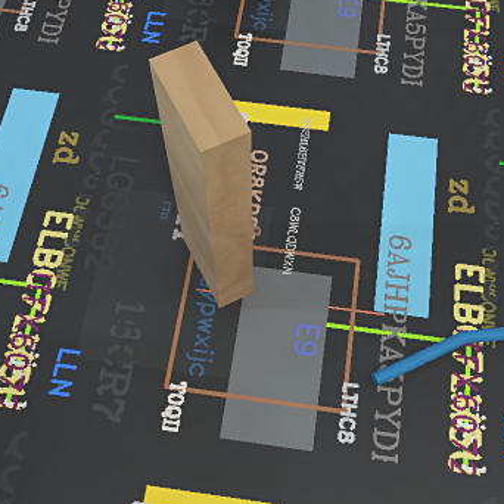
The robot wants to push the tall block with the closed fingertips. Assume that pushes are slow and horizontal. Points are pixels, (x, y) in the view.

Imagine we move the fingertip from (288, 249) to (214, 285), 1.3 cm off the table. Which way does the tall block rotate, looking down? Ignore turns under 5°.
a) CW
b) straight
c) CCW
a
